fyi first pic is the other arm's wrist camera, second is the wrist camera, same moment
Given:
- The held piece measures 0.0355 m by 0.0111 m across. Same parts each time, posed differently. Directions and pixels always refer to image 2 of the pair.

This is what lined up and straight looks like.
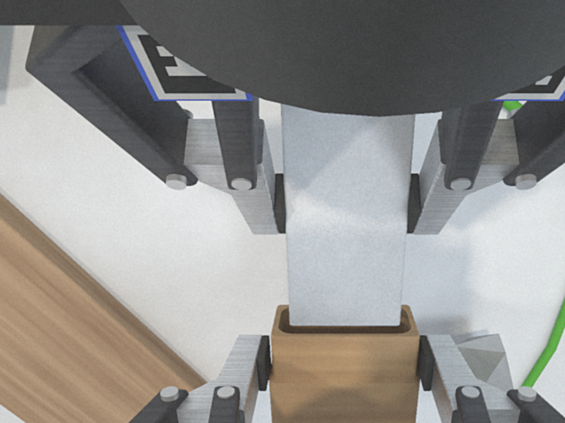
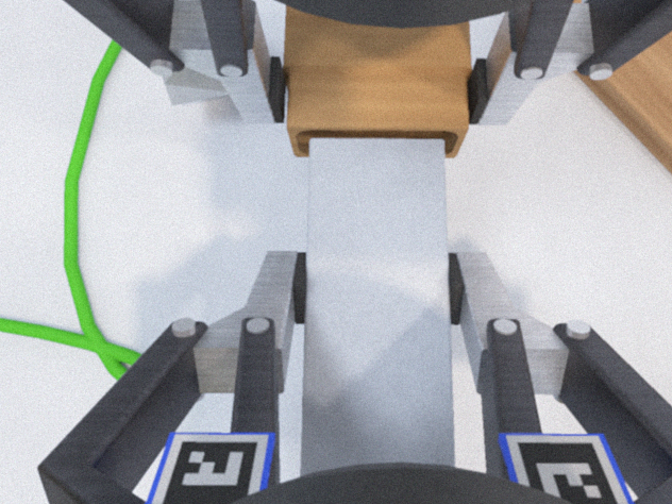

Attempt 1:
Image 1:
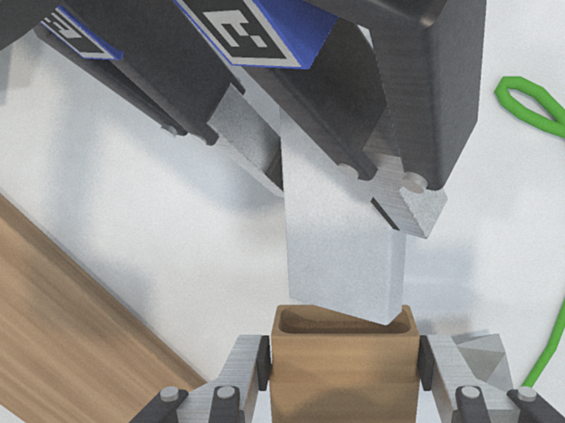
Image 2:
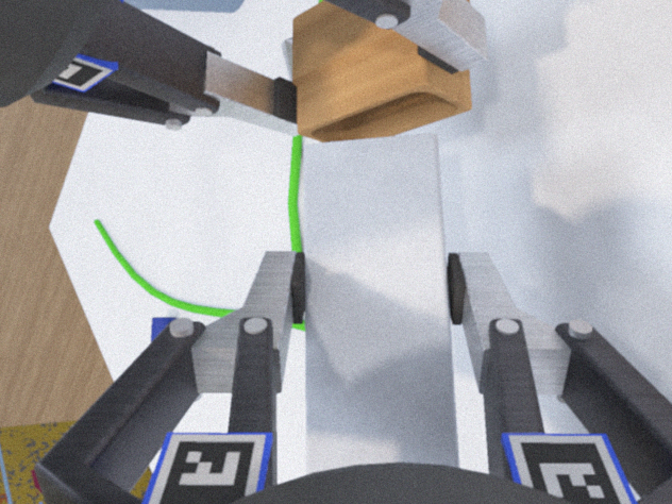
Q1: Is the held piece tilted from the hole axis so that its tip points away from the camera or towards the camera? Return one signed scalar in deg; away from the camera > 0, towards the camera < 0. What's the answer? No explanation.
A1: 0

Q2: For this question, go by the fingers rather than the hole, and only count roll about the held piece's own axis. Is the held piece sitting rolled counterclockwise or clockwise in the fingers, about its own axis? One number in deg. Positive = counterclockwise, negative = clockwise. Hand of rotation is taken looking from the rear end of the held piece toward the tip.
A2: 10

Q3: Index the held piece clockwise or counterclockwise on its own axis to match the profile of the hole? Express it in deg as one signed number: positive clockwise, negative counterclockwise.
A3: -32

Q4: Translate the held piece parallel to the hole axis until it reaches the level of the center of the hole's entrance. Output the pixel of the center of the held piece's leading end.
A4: [371, 117]

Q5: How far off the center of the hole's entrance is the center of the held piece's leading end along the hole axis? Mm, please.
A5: 8 mm
